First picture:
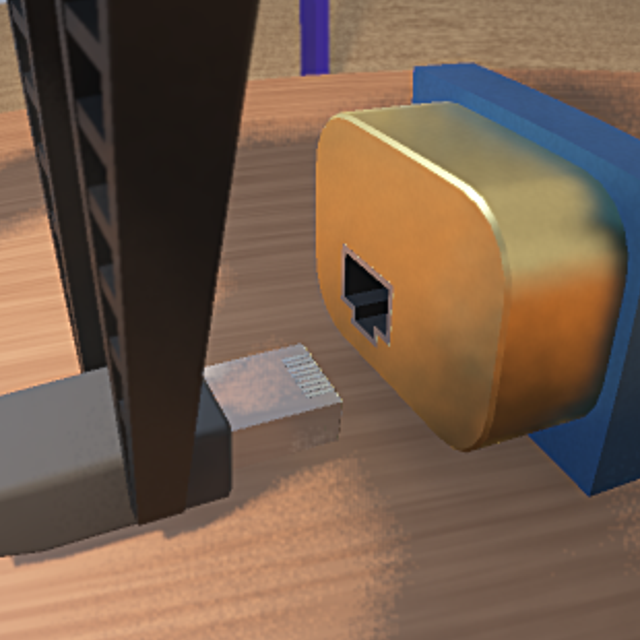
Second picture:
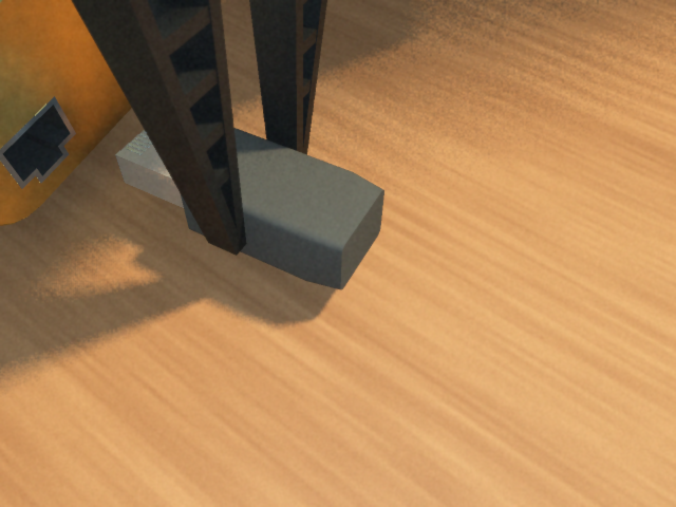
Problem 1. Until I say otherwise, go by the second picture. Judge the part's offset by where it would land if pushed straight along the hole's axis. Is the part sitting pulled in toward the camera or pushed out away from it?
Pushed out away from the camera, 10 mm.
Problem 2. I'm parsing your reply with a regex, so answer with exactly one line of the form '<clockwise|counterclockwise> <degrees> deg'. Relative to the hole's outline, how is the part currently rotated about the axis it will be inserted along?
clockwise 8.2 deg
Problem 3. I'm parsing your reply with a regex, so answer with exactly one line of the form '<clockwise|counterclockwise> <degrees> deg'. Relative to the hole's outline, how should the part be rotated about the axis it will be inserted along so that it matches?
counterclockwise 8.2 deg
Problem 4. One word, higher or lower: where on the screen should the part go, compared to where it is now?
lower
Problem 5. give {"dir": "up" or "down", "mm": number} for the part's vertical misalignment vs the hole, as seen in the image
{"dir": "up", "mm": 6}
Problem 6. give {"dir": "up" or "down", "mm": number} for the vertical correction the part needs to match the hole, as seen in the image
{"dir": "down", "mm": 6}
